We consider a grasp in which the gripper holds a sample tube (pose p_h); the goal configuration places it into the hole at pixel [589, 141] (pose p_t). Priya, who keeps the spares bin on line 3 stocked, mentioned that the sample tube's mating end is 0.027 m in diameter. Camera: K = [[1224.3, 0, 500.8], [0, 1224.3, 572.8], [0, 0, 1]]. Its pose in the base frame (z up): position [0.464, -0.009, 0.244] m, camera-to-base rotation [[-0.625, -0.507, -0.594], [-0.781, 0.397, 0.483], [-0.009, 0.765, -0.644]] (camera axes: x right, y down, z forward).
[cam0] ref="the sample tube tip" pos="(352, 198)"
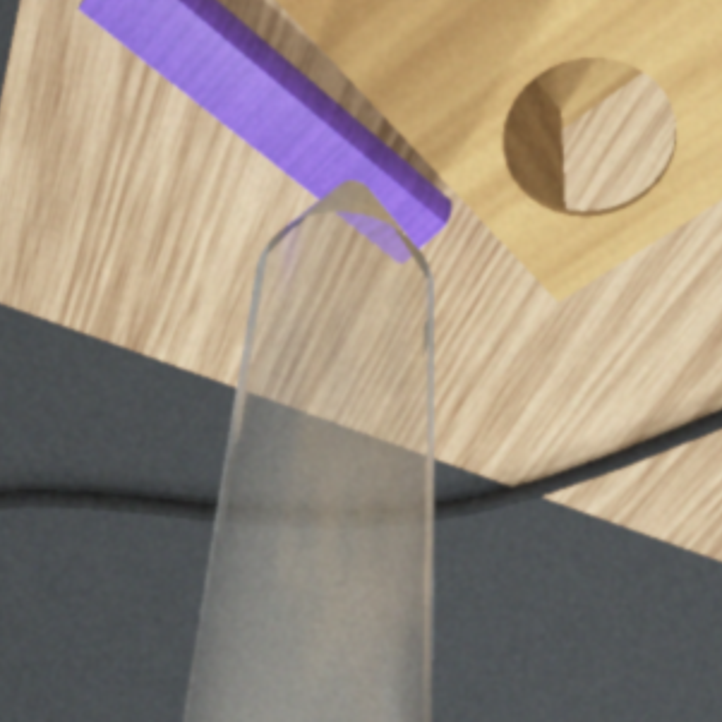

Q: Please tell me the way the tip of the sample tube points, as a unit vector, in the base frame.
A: [0.03, 0.03, -1.00]
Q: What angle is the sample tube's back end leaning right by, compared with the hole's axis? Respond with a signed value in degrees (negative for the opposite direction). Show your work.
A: Tip at (352, 198)
50 mm back along its center line: (335, 404)
If it were straight, that would be at (321, 404)
The difference has a component of 14.7 px right
At about 7.3 px/mm, that's 14.7 / 7.3 = 2.0 mm
Its back end leans asin(2.0 / 50) = 2° that way, so its tip points left
=> 2
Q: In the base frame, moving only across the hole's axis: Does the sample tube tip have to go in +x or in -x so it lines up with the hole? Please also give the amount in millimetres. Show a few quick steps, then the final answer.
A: Move right ≈ 38.3 mm, along [-0.67, -0.74, 0.00]
Move away from the camera ≈ -7.8 mm, along [-0.74, 0.67, 0.00]
x: 38.3 × -0.67 + -7.8 × -0.74 = -19.9 mm
=> 19.9 mm -x
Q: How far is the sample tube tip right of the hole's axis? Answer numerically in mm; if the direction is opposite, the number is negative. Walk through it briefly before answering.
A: Tip at (352, 198), hole at (589, 141)
Gap along the axis ≈ 8.3 mm
Pushed straight in, it lands at (357, 170)
Its miss has a component of 230.6 px left
Scale that way ≈ 6.01 px/mm
Offset = 230.6 / 6.01 = 38.4 mm
=> -38.4
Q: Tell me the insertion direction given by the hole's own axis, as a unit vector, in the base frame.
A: [0.00, 0.00, -1.00]
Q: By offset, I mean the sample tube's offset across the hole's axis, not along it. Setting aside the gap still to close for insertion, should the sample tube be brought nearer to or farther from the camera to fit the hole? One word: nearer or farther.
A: nearer
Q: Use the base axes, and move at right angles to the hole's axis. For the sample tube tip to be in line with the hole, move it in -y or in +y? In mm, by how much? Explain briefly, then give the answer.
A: Move right ≈ 38.3 mm, along [-0.67, -0.74, 0.00]
Move away from the camera ≈ -7.8 mm, along [-0.74, 0.67, 0.00]
y: 38.3 × -0.74 + -7.8 × 0.67 = -33.6 mm
=> 33.6 mm -y
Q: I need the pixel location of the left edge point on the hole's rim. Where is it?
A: (502, 136)
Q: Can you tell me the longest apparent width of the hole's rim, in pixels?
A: 175
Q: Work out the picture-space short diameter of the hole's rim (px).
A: 157
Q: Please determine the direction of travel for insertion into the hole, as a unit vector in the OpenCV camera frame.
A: [0.01, -0.77, 0.64]
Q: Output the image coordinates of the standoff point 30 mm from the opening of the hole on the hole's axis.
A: (596, 249)
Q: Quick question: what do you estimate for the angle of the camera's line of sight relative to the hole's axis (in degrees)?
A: 31
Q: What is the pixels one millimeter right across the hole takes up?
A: 6.1
